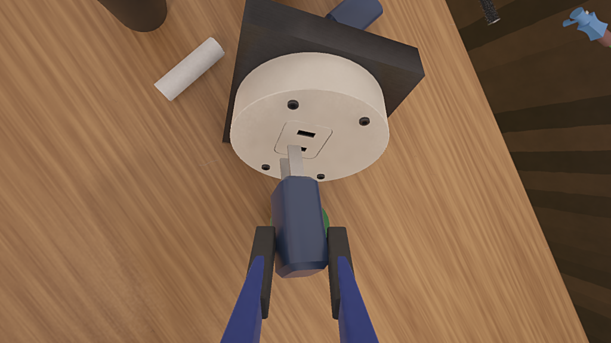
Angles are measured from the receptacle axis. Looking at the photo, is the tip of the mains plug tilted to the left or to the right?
To the left.
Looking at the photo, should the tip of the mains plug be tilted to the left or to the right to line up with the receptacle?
To the right.
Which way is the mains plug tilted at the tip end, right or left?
Left
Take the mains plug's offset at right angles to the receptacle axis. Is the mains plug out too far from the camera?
Yes
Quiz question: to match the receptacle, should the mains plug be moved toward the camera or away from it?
Toward it
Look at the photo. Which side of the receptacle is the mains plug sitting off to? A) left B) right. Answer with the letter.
A
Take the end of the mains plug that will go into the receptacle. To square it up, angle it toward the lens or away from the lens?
Away from the lens
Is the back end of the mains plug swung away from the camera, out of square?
Yes
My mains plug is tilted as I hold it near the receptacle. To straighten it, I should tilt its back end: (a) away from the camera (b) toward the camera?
b
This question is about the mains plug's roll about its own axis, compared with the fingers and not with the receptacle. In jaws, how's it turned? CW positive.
+19°
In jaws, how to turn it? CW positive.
-19°
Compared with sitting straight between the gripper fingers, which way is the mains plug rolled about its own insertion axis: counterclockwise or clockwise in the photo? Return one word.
clockwise
